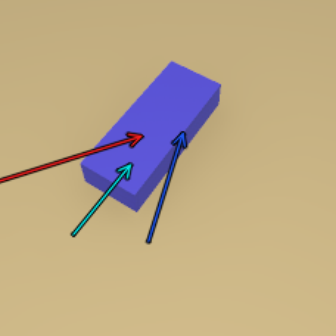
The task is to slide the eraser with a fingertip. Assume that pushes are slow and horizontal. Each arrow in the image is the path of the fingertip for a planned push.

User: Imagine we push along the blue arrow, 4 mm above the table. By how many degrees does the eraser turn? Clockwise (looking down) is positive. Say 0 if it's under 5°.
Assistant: 0
